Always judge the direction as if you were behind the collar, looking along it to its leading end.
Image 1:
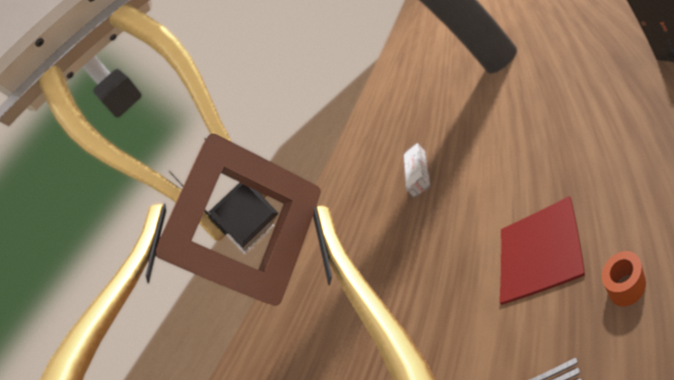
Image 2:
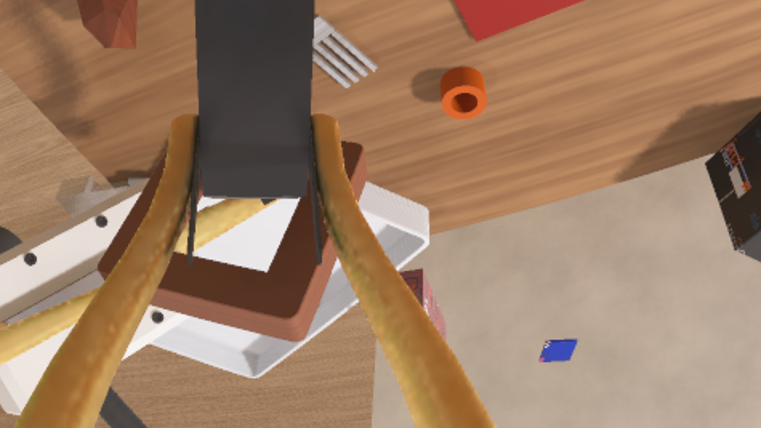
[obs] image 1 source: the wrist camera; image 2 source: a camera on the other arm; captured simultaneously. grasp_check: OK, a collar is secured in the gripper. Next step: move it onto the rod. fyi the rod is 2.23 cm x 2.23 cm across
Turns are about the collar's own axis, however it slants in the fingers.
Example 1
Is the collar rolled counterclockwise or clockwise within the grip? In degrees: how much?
22° clockwise
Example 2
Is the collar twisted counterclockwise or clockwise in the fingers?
Clockwise
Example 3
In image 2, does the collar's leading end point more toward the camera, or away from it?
Toward
